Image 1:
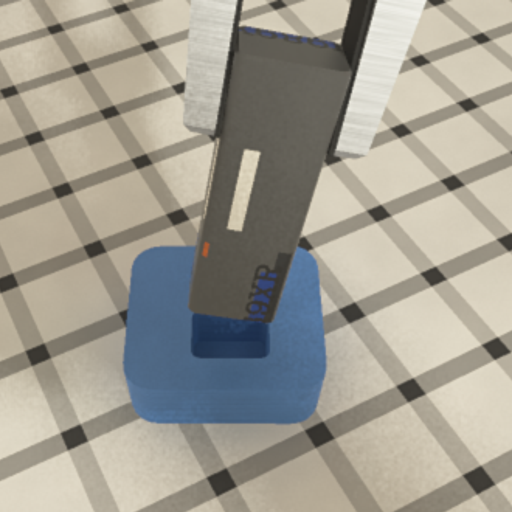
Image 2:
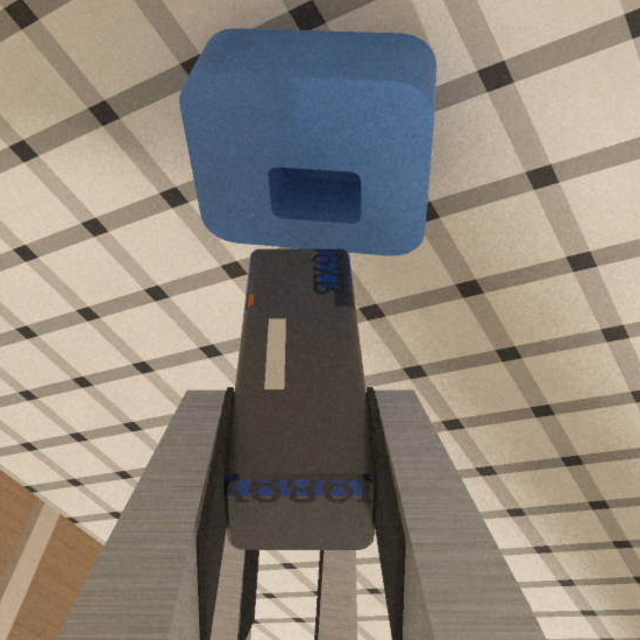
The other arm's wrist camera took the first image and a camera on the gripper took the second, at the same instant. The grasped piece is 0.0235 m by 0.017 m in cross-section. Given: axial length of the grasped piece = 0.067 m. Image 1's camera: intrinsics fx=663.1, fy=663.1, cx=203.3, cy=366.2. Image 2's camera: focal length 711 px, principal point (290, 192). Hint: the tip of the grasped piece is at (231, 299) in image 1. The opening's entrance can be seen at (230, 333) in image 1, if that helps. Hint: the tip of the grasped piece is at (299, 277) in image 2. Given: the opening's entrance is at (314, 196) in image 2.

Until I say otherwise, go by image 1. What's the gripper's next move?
Swing the grasped piece's tail end 10.1 deg left and 14.0 deg to the near side, pivoting on its tip. Move the grasped piece 5 mm to the far side. Then push it straight in.
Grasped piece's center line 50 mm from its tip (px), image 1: (273, 126)
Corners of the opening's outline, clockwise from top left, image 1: (192, 310), (268, 310), (270, 358), (190, 358)
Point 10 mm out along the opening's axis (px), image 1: (230, 315)
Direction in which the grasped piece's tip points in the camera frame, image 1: [-0.16, 0.69, 0.71]
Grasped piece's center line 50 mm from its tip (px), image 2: (300, 434)
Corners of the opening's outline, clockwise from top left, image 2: (266, 166), (361, 172), (361, 224), (272, 217)
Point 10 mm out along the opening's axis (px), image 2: (308, 221)
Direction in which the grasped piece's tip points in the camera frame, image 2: [0.01, -0.44, 0.90]
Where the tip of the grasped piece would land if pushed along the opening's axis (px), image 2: (315, 210)
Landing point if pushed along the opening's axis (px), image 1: (230, 347)
